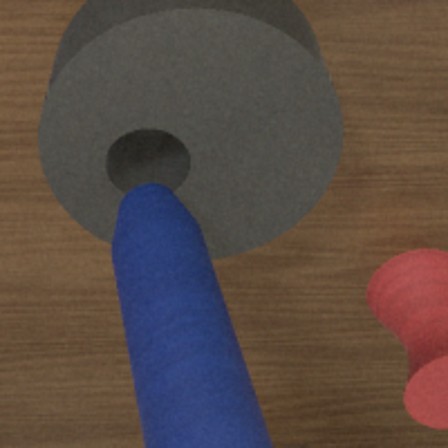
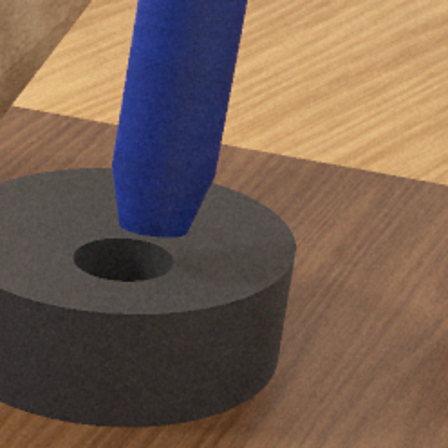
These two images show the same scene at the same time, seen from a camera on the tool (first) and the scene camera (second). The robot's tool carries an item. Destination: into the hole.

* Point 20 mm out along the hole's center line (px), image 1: (145, 233)
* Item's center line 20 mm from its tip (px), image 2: (172, 117)
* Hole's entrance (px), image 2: (123, 259)
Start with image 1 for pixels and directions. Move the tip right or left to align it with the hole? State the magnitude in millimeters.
0.2 mm left
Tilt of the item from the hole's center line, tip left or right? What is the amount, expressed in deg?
11 degrees left
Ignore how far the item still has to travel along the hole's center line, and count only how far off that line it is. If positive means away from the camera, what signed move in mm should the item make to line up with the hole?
-5.0 mm
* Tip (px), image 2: (153, 228)
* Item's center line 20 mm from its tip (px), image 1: (166, 282)
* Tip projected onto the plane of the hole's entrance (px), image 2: (149, 265)
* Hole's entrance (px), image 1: (148, 164)
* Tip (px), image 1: (147, 207)
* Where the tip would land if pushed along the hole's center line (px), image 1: (148, 183)
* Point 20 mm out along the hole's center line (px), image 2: (133, 157)
